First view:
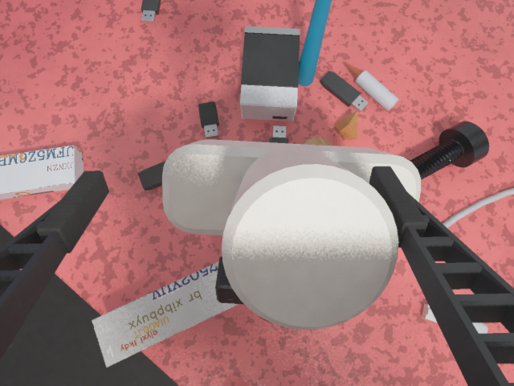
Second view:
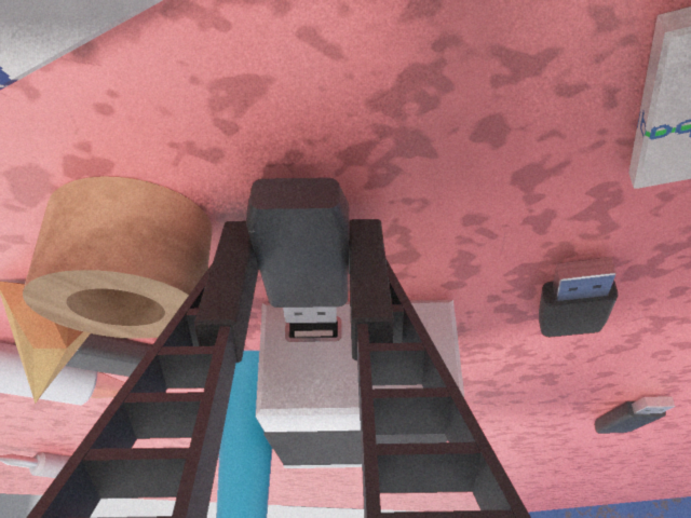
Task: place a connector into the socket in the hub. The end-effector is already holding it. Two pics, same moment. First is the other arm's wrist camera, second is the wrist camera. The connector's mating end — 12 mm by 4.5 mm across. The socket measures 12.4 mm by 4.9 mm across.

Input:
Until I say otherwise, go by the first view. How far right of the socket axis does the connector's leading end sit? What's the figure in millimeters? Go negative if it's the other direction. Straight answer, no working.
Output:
0
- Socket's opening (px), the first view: (279, 117)
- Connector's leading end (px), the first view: (279, 126)
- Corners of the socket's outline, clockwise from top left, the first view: (273, 116), (286, 116), (286, 119), (273, 118)
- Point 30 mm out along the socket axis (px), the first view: (278, 147)
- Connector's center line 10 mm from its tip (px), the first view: (279, 136)
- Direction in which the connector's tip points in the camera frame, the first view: [0.06, -0.97, 0.24]
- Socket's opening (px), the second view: (313, 329)
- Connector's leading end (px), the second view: (311, 314)
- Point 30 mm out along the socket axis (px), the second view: (306, 276)
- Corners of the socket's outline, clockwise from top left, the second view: (289, 320), (337, 319), (337, 337), (288, 338)
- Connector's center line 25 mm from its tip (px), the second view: (304, 266)
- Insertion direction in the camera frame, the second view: [0.00, 0.48, 0.88]
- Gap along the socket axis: 9 mm
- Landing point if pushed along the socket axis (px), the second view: (313, 328)
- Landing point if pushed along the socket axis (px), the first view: (280, 117)
